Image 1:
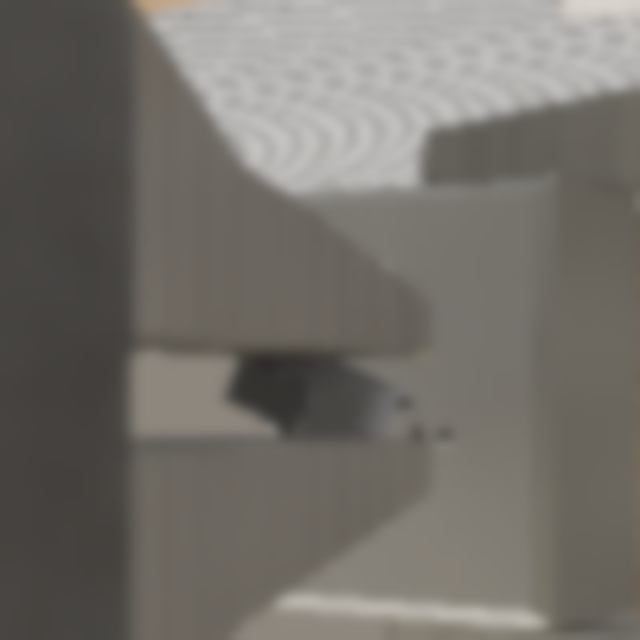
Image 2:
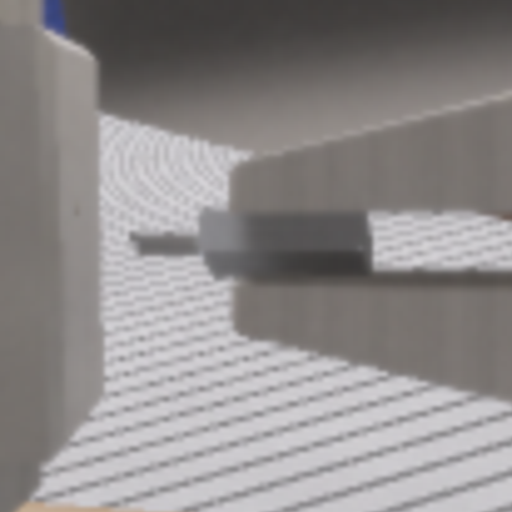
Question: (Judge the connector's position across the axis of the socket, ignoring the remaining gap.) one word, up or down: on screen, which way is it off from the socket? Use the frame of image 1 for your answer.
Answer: up
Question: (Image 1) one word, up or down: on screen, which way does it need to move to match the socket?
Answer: down
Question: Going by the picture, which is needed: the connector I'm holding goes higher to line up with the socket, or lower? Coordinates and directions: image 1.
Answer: lower
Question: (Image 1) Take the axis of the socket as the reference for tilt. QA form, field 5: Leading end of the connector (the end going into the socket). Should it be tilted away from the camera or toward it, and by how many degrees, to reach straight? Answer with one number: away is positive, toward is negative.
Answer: -8.7°
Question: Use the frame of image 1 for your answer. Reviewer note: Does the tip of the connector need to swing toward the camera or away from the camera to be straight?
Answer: The tip needs to swing 8.7° toward the camera.
